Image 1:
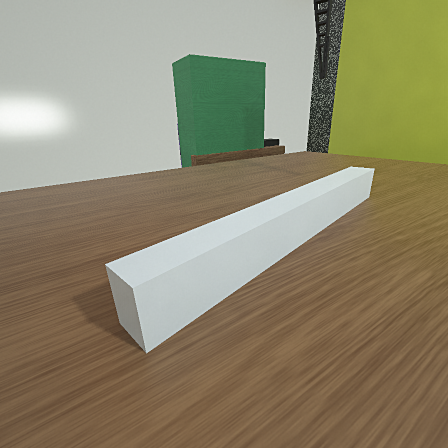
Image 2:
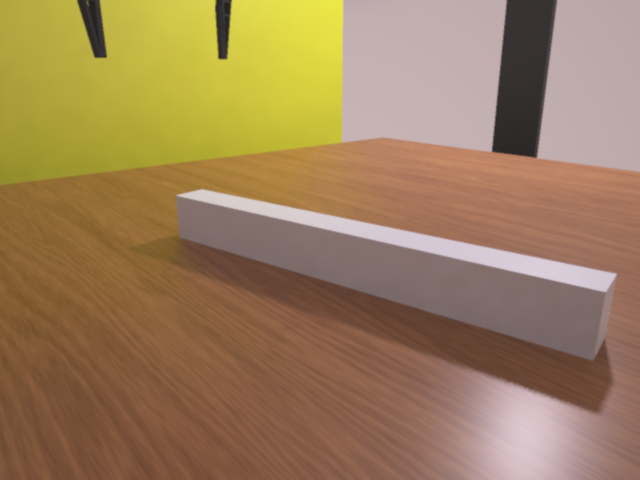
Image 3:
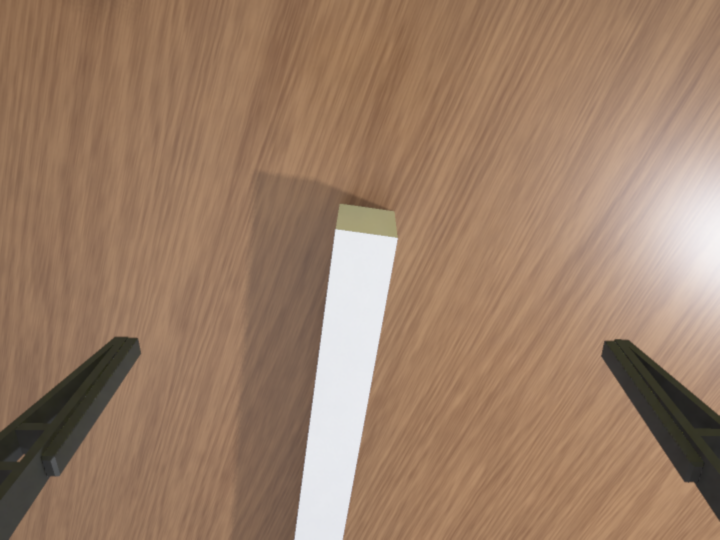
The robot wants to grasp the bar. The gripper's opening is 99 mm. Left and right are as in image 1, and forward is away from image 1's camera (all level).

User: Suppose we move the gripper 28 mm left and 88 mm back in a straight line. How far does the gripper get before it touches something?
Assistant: All the way
